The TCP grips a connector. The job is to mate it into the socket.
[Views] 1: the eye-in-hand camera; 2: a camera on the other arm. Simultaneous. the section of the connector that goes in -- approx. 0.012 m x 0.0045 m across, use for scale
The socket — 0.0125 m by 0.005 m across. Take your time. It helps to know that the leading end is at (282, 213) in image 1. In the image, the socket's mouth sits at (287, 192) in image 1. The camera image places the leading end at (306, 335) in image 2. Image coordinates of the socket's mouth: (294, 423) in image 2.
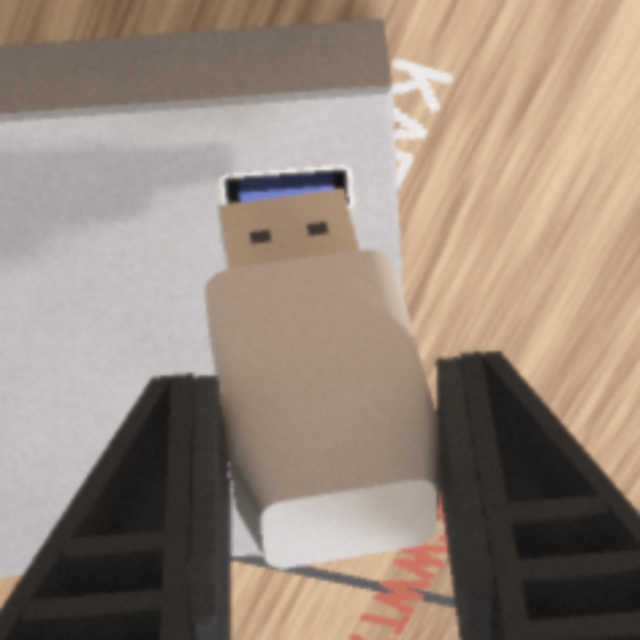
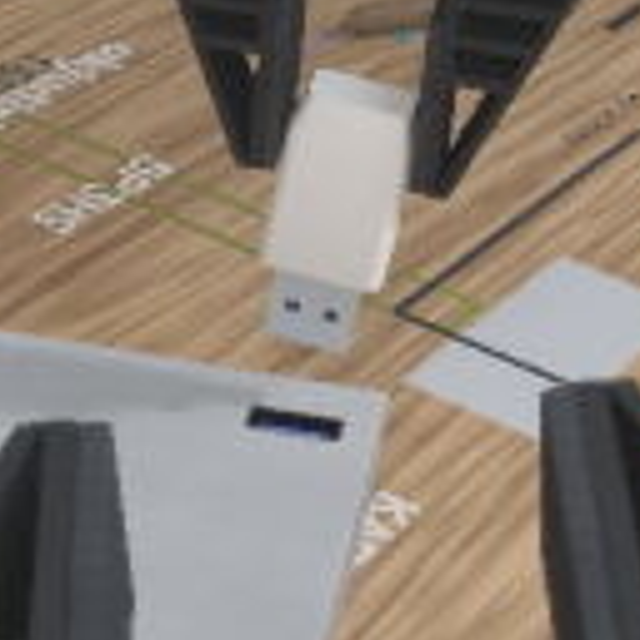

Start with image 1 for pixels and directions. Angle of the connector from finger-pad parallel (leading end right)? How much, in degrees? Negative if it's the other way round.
-6
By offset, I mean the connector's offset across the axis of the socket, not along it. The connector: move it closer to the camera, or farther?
Farther
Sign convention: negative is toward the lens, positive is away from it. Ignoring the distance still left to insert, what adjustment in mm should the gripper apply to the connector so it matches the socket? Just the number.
5.5
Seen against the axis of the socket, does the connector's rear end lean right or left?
Right
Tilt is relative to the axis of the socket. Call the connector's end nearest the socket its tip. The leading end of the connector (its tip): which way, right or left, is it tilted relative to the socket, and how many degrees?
Left, 6°
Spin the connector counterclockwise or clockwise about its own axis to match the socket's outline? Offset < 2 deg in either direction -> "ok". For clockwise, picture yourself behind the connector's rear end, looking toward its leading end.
ok
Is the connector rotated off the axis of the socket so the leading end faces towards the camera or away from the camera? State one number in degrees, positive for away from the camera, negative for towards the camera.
-1
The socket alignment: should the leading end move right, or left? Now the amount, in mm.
Right, 0.6 mm
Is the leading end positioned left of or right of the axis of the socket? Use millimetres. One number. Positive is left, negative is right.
+0.6
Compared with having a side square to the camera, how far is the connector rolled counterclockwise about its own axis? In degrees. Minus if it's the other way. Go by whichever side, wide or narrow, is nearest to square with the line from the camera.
-6
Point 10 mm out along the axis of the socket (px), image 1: (289, 253)
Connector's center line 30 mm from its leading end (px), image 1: (331, 440)
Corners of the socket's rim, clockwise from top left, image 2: (253, 406), (342, 421), (337, 441), (246, 426)
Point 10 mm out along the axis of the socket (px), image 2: (301, 362)
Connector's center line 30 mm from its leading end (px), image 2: (350, 152)
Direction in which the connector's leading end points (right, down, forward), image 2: [-0.22, 0.86, 0.45]
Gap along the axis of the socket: 10.8 mm
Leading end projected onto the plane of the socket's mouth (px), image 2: (299, 401)
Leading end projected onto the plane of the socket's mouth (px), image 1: (279, 148)
